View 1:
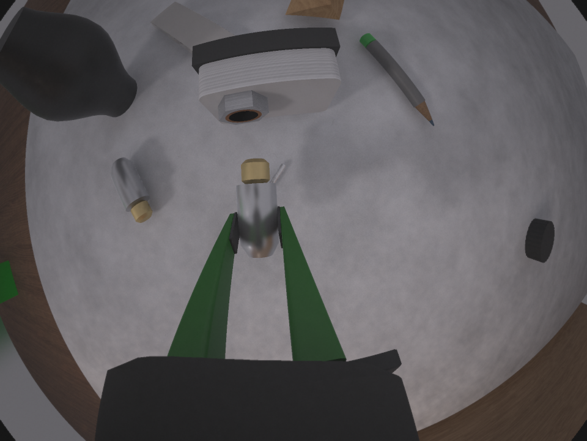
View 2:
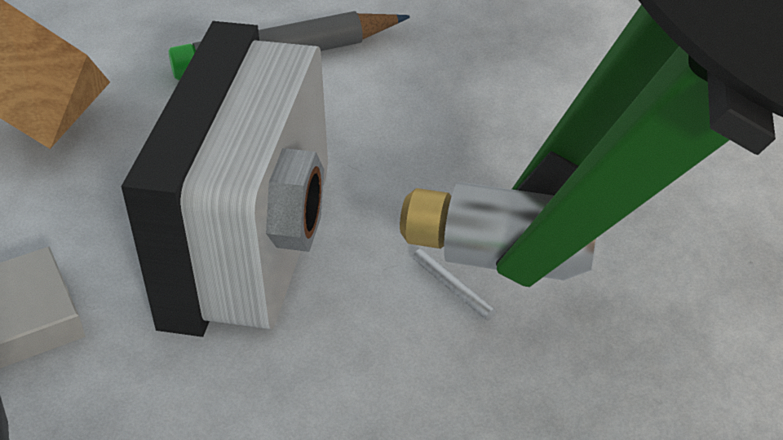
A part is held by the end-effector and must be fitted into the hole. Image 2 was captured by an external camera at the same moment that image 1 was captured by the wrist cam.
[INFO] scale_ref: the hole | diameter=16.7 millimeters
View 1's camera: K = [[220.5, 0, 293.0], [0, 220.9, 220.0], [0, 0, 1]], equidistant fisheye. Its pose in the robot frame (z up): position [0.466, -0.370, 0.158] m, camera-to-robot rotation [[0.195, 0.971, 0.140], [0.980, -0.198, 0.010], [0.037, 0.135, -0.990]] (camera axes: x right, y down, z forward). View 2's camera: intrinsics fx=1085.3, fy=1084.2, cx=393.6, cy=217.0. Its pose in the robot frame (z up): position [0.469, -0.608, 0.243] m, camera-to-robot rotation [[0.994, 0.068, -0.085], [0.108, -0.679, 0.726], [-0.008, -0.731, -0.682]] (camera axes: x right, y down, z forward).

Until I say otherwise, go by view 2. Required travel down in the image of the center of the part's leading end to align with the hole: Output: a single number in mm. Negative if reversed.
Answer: 0
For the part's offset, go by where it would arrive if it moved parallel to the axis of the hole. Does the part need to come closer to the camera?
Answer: Yes.
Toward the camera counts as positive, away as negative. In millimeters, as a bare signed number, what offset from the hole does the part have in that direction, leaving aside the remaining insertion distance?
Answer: -5
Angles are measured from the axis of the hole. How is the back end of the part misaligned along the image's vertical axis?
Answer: Tilted down
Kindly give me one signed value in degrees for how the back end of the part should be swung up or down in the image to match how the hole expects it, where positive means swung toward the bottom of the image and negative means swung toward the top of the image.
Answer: -2°
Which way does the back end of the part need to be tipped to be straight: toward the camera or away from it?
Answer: The back end needs to be tipped away from the camera.
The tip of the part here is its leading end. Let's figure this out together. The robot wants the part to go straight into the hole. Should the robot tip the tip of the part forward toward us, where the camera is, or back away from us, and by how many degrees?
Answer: Forward toward us, 4 degrees.
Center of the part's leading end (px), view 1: (254, 160)
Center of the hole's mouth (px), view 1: (243, 116)
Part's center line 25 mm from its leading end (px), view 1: (257, 204)
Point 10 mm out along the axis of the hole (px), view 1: (245, 132)
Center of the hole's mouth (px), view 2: (312, 202)
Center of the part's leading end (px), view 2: (404, 214)
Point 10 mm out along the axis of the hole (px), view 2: (347, 206)
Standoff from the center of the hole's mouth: 26 mm
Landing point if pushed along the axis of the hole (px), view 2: (316, 204)
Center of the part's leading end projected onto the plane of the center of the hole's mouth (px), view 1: (250, 117)
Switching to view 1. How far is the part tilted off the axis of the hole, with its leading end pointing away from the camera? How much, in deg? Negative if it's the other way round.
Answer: 1
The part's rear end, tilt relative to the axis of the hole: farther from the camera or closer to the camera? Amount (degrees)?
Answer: 1° closer
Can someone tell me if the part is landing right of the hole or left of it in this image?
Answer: It's landing right of it.
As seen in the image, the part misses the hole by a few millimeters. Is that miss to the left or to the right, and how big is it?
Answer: To the right, 4 mm
